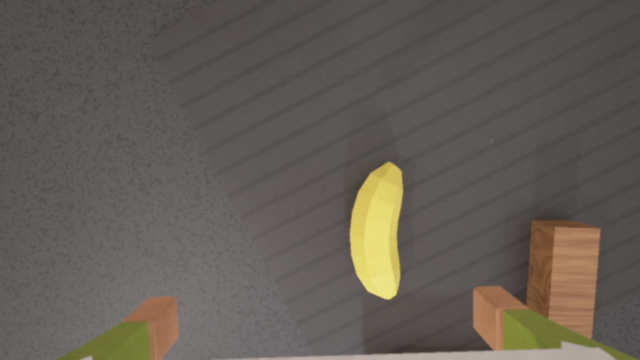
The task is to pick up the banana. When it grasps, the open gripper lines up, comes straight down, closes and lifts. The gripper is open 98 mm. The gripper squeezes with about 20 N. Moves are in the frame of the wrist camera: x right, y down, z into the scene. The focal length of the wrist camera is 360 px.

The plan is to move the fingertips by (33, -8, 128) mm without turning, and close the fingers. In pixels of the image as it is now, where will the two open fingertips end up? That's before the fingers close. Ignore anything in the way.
(299, 235) and (441, 230)

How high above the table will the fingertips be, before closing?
4 mm

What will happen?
It's held firmly, and lifts cleanly.
